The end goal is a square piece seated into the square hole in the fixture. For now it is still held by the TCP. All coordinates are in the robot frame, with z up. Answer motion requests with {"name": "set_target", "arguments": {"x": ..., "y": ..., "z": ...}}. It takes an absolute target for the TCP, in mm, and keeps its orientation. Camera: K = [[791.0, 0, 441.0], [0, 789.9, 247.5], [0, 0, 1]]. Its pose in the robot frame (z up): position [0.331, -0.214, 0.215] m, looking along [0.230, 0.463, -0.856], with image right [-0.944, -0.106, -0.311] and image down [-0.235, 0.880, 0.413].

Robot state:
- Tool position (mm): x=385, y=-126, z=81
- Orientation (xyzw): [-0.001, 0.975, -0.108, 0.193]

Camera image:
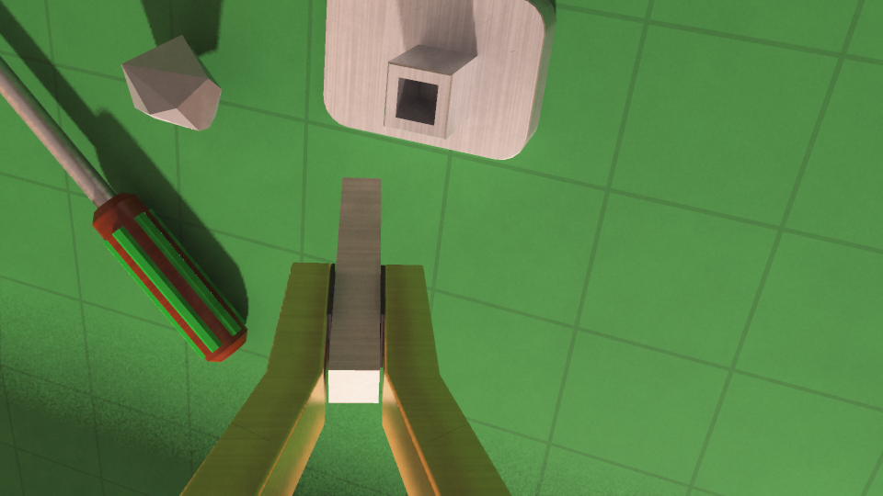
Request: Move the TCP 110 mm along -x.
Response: {"name": "set_target", "arguments": {"x": 275, "y": -126, "z": 81}}
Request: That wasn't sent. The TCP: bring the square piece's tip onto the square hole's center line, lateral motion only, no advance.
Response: {"name": "set_target", "arguments": {"x": 378, "y": -147, "z": 81}}
